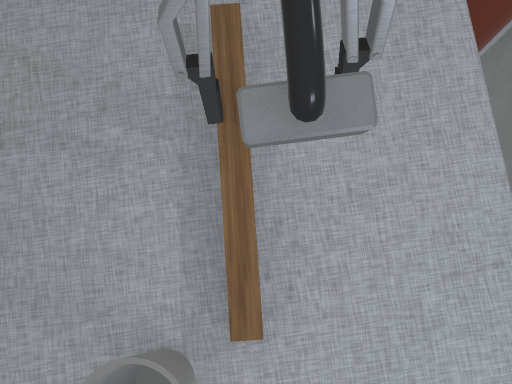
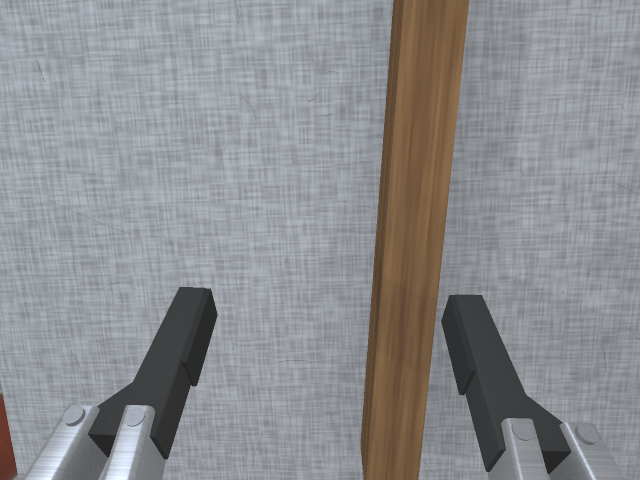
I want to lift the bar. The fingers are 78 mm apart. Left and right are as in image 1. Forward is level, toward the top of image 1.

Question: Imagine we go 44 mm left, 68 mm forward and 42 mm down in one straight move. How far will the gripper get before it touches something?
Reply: All the way
